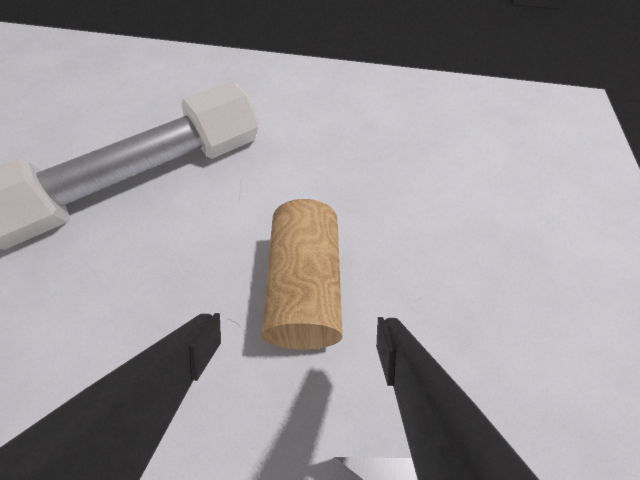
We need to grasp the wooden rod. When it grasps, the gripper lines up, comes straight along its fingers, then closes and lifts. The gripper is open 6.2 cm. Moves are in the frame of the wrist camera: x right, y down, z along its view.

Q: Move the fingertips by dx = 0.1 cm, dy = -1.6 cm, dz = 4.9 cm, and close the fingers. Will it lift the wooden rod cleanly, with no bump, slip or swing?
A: Yes.

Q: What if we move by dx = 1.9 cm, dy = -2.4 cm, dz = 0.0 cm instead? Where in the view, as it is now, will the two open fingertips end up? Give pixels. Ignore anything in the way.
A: [269, 269] and [425, 272]
